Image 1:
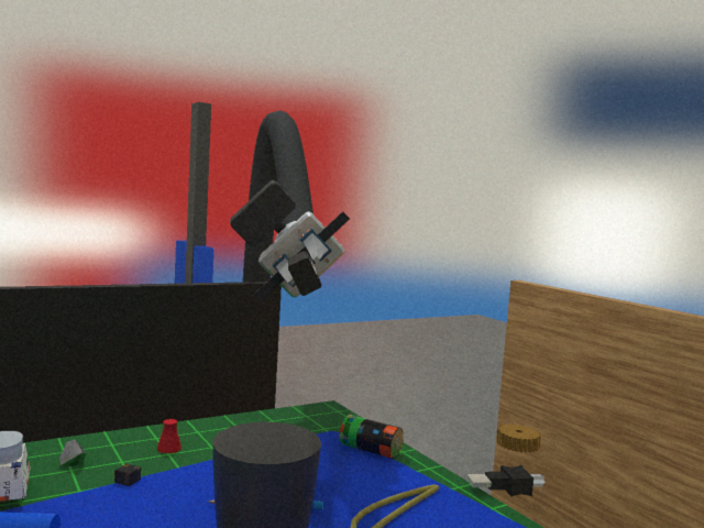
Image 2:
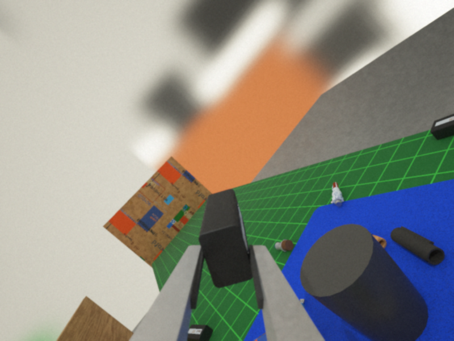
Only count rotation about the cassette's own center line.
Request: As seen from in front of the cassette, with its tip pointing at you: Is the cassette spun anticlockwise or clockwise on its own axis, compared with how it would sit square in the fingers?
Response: Clockwise
